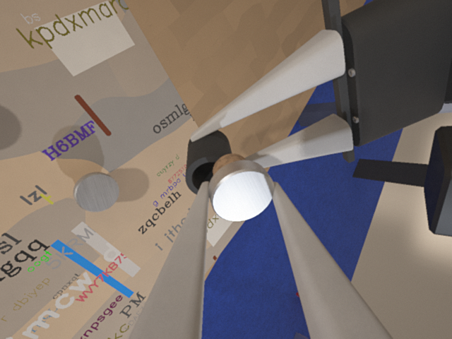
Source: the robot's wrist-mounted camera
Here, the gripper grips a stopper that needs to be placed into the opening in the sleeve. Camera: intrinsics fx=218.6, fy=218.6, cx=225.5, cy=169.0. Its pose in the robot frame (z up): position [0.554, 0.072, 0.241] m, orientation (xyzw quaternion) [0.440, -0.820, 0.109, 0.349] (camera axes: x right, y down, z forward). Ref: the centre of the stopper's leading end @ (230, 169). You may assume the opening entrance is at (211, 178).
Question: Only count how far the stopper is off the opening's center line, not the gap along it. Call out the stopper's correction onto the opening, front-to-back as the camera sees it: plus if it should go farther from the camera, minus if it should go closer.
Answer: +6.3 mm
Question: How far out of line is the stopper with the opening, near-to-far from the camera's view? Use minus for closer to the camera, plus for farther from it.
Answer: -6.3 mm
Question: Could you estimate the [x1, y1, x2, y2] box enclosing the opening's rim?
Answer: [191, 162, 231, 193]
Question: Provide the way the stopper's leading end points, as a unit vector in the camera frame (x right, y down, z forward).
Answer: [-0.23, -0.53, 0.81]
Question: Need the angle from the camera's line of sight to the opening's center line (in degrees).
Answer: 37
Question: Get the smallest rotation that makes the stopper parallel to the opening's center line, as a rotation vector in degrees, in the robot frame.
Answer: [-8, 0, -1]
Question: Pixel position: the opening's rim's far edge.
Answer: (214, 193)
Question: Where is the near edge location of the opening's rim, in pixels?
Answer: (208, 162)
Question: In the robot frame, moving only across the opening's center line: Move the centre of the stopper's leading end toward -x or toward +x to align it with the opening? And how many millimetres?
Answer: 2.6 mm -x
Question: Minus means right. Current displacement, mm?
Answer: -12.9 mm
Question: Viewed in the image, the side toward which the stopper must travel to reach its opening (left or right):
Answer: Left
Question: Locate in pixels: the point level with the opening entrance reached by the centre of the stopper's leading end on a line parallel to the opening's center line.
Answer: (230, 167)
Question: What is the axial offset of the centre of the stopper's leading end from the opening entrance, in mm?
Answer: 1.7
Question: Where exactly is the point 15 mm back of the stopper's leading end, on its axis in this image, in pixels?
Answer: (237, 183)
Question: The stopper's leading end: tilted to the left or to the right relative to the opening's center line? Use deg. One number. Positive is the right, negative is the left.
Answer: -8
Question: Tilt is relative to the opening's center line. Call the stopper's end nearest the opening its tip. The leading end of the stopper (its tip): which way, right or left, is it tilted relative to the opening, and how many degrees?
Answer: Left, 8°
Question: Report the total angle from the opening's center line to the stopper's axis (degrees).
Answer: 8
